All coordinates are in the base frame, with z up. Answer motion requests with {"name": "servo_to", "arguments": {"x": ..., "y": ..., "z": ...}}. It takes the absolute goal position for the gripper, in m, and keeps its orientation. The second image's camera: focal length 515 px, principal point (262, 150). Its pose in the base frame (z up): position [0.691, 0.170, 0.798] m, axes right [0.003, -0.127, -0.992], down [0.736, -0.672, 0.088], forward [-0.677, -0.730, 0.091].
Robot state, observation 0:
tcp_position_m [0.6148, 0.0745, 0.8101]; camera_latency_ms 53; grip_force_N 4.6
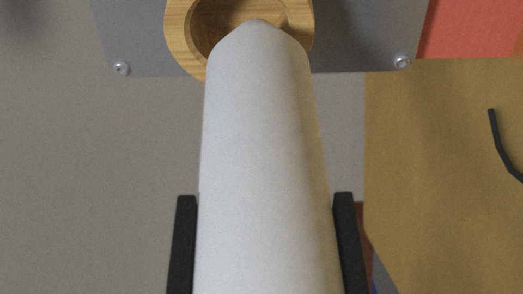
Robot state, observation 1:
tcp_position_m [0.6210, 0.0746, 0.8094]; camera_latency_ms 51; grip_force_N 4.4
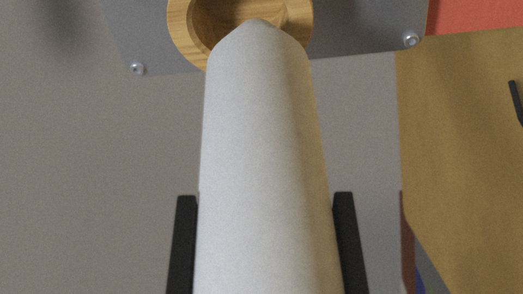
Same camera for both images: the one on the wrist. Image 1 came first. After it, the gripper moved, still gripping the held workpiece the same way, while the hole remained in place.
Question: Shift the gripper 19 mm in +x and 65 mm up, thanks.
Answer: {"name": "servo_to", "arguments": {"x": 0.6400, "y": 0.0746, "z": 0.8744}}
